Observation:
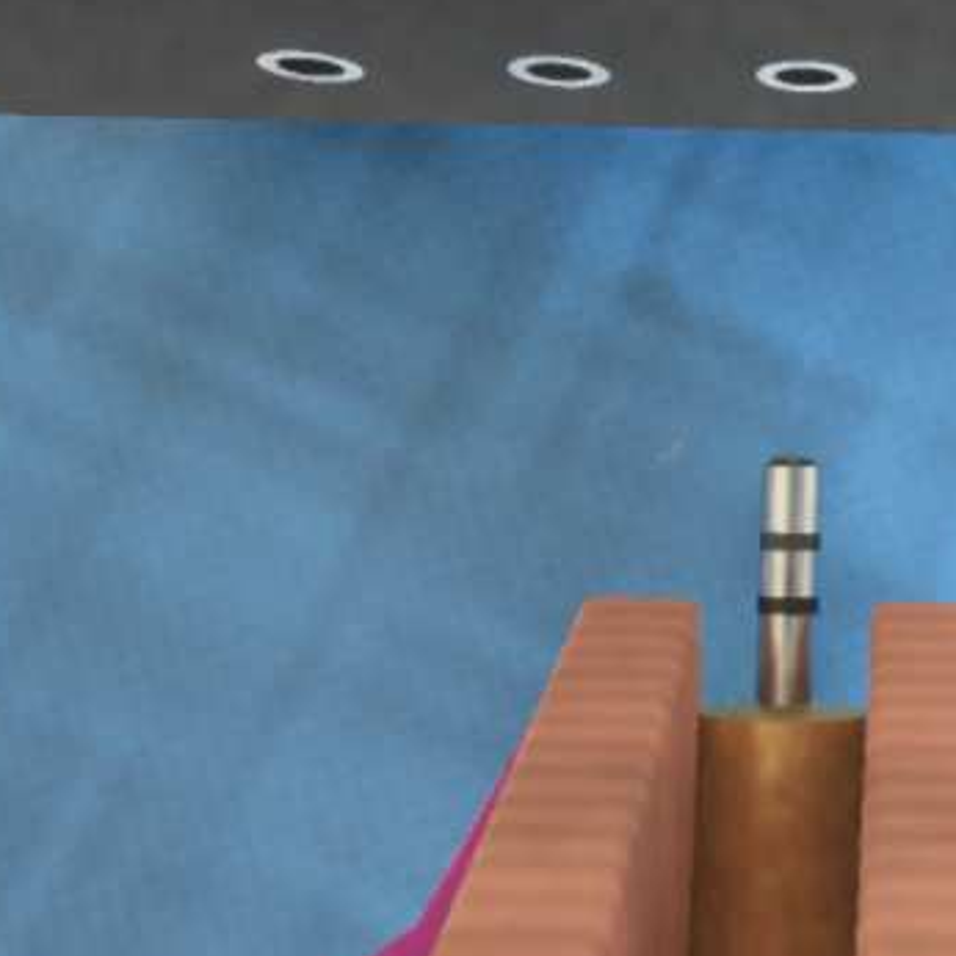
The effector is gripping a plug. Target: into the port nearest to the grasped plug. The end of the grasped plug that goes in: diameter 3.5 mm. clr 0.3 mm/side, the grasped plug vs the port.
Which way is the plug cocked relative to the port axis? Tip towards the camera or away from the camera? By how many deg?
0.1° towards

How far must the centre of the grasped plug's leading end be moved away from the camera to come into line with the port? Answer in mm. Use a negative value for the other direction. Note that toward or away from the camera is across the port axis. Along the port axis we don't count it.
1.5

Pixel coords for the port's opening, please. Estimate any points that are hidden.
(806, 76)

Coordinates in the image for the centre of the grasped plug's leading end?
(793, 458)

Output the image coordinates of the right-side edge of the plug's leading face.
(814, 458)

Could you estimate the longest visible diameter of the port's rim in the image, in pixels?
66

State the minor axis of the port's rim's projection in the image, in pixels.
19

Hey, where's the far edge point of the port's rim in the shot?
(806, 85)

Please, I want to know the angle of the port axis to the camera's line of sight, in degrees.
73.2

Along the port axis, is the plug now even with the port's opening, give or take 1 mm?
No

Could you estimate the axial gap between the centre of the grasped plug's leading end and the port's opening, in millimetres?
23.7

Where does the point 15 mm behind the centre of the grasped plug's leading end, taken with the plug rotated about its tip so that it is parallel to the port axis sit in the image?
(783, 730)

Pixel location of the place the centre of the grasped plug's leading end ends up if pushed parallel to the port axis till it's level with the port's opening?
(806, 69)
